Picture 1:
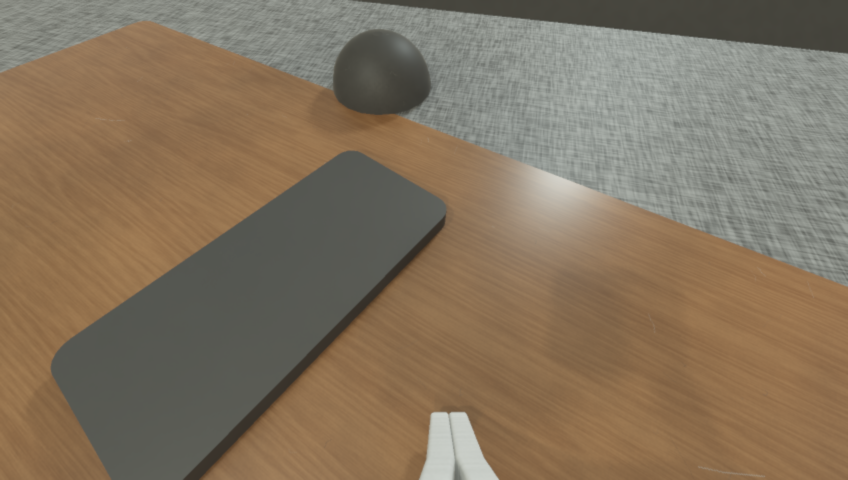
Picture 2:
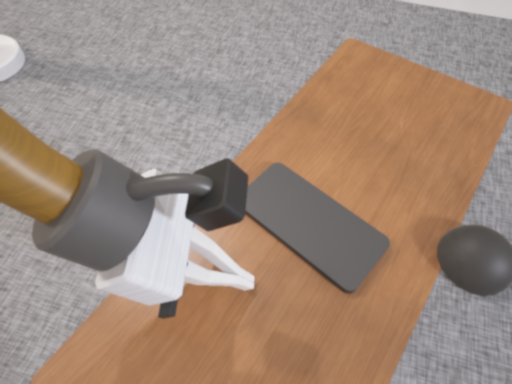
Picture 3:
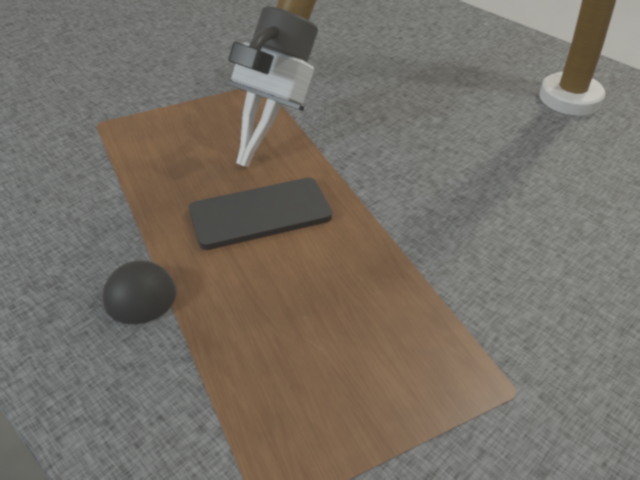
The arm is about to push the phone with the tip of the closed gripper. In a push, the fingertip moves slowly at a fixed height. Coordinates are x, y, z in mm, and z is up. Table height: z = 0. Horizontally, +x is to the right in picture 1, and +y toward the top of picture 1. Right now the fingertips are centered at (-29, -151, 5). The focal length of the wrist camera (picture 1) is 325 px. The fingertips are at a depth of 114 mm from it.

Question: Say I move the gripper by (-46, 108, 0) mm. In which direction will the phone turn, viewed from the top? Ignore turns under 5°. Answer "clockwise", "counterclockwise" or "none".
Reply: counterclockwise

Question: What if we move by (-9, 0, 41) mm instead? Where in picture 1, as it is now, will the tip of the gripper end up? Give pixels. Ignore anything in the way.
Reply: (424, 411)

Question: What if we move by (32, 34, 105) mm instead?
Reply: (706, 91)
